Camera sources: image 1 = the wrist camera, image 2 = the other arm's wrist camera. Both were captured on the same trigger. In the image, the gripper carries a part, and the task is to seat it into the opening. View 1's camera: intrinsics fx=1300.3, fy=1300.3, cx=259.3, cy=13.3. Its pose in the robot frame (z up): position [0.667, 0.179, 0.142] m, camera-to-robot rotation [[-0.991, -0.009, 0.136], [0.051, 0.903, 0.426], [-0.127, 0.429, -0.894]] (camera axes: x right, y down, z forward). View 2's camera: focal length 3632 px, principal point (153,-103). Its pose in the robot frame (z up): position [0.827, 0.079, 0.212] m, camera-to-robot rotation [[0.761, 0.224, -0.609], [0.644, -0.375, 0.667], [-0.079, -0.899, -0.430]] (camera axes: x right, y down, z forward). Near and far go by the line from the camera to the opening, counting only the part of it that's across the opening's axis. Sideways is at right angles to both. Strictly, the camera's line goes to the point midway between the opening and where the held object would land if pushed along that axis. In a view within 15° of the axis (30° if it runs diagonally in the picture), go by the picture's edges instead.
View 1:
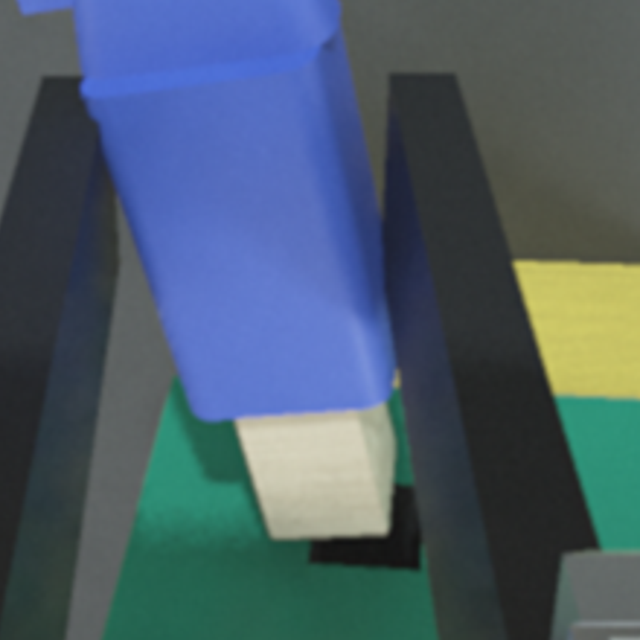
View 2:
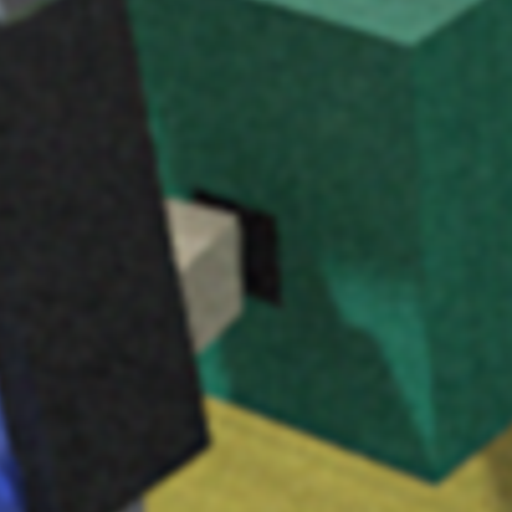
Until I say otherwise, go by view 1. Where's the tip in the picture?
(336,493)

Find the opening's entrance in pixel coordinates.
(367,523)

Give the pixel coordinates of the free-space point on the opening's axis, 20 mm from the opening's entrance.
(362,306)

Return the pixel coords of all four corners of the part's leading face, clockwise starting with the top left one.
(288,454), (395,448), (388,535), (272,540)

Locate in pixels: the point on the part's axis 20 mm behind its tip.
(271,258)

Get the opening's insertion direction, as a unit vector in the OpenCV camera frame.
[0.05, 0.90, 0.43]

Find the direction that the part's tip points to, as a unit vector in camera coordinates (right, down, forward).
[0.23, 0.89, 0.40]

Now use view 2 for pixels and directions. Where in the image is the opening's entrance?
(237,247)

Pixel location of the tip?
(193,249)

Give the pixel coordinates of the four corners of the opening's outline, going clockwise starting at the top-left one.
(191,185), (276,215), (283,310), (199,278)

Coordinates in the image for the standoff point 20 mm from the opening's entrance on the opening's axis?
(61,370)

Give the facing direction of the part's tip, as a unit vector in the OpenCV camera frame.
[0.50, -0.41, 0.77]

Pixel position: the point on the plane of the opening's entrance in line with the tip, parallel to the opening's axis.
(253,207)

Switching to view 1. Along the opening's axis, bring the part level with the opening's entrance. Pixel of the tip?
(338,565)

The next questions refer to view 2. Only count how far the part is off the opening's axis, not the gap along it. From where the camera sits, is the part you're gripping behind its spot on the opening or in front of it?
In front

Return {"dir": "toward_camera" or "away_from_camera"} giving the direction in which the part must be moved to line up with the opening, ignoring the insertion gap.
{"dir": "away_from_camera"}

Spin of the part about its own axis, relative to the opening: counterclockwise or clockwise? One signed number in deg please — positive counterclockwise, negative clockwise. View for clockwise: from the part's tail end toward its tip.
-2

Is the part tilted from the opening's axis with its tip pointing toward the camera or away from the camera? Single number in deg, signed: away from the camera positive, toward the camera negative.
+8

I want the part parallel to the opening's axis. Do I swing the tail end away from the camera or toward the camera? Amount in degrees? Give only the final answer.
8° away

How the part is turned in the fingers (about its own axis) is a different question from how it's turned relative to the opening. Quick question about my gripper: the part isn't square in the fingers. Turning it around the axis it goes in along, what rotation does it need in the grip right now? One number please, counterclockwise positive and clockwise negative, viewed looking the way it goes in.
10°

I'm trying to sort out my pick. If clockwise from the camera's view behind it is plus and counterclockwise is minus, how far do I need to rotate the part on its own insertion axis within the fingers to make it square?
-10°

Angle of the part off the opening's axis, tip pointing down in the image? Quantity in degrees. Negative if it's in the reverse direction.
-7

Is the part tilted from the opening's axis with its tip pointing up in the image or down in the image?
up
